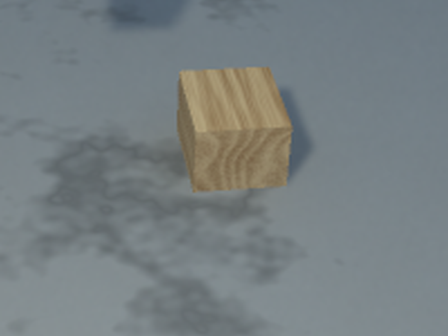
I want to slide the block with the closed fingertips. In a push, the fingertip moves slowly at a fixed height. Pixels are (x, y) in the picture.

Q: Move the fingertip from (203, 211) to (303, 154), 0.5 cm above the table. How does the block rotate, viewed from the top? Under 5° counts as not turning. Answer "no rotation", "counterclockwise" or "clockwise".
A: counterclockwise
